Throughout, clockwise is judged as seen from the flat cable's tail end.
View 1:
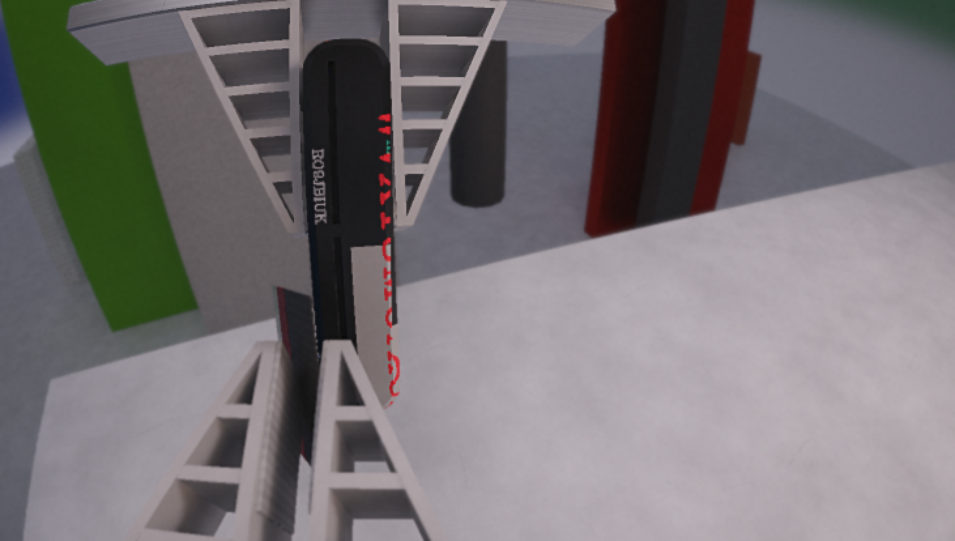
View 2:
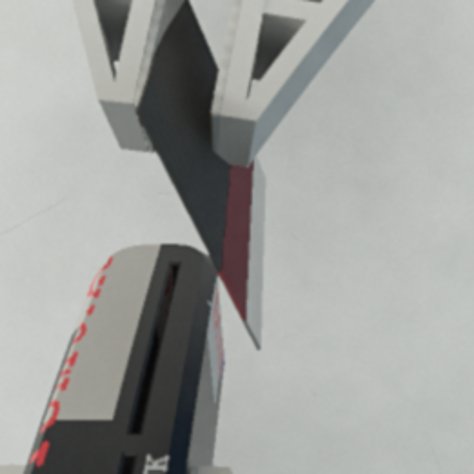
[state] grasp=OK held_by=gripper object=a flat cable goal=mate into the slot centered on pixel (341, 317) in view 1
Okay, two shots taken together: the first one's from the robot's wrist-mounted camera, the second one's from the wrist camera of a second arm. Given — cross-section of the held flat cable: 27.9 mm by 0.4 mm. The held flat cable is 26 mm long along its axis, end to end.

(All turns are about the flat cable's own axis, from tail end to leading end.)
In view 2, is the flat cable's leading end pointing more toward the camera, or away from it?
Away
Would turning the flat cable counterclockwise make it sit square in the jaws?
No
